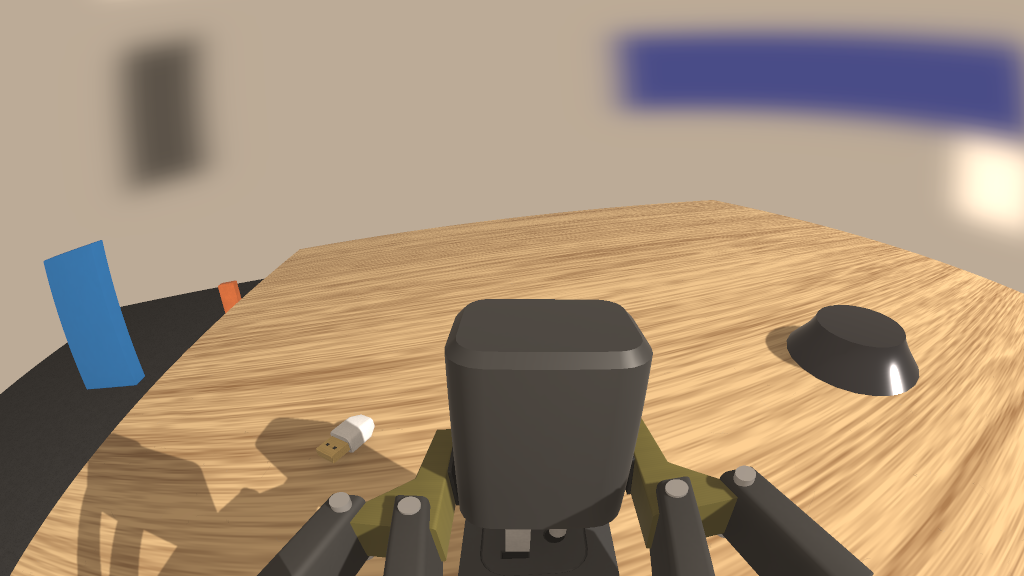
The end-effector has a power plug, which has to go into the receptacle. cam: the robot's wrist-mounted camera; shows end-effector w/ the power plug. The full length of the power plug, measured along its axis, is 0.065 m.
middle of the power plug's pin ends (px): (536, 532)
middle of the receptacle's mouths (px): (533, 535)
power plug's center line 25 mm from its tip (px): (540, 471)
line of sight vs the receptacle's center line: 36°
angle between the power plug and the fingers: 90°
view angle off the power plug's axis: 37°
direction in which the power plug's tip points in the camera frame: [0.00, 0.95, 0.33]
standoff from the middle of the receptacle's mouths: 1.8 mm
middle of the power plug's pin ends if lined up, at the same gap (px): (533, 532)
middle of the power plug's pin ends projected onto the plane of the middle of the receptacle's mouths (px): (536, 535)

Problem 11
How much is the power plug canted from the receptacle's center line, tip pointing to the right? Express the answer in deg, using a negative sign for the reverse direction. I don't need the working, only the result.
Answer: -5

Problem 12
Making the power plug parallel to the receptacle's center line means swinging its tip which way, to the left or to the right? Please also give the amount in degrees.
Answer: 5° right

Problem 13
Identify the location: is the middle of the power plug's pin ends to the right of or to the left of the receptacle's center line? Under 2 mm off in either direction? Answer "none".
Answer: none

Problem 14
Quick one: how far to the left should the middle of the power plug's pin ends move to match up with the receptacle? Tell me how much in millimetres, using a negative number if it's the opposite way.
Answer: 0.9

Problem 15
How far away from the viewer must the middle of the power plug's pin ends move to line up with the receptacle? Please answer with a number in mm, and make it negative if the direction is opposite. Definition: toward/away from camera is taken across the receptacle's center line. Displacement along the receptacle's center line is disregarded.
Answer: 0.2

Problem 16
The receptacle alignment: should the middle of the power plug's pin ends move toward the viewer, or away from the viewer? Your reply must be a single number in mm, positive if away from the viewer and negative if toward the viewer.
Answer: 0.2
